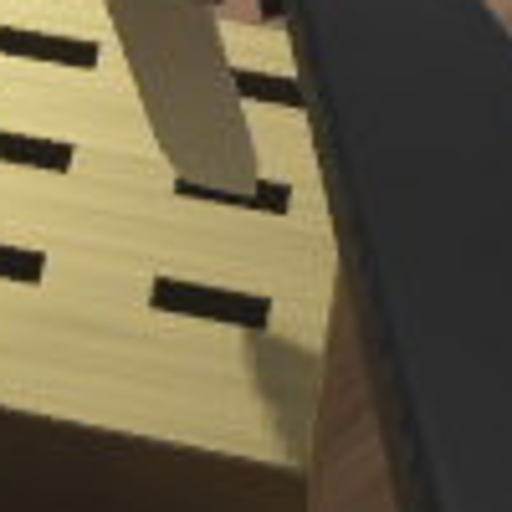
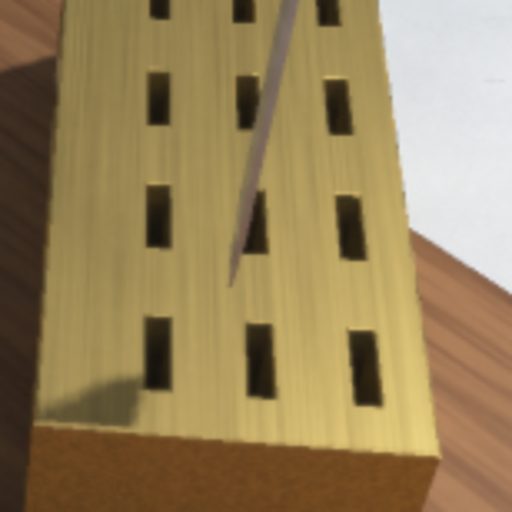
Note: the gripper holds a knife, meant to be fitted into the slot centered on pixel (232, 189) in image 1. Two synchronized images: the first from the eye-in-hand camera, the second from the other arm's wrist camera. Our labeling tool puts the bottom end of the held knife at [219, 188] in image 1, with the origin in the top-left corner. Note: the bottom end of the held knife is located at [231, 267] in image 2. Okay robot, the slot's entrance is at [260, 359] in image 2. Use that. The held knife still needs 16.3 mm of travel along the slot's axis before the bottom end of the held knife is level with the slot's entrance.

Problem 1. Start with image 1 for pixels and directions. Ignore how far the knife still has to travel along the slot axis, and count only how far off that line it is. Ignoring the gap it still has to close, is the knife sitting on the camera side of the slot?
Yes

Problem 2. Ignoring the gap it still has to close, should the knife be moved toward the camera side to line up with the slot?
No
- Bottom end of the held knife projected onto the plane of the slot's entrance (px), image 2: [213, 356]
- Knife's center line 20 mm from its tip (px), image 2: [261, 131]

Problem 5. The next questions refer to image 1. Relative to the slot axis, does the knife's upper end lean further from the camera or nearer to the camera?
Further

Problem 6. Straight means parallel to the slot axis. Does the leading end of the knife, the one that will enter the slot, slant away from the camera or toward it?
toward
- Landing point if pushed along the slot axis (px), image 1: [224, 239]

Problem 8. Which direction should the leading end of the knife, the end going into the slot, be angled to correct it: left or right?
left

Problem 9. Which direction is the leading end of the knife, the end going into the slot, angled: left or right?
right
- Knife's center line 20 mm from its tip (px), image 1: [192, 106]

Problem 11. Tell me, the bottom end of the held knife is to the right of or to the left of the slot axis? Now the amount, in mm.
1.5 mm left

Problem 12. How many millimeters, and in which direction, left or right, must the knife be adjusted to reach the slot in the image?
1.5 mm, right
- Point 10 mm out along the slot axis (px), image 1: [229, 157]
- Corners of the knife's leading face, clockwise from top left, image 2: [230, 248], [235, 249], [232, 287], [227, 286]
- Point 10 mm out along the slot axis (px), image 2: [272, 305]

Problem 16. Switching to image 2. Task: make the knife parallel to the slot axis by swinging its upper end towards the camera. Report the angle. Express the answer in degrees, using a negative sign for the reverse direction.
7.5

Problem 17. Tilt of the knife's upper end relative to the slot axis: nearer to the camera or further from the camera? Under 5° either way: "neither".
Further

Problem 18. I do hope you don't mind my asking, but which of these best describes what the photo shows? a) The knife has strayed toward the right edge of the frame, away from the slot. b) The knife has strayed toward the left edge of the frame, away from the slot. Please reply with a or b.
b

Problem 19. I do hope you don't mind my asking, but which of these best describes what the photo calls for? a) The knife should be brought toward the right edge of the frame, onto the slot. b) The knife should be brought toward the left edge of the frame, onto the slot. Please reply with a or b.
a
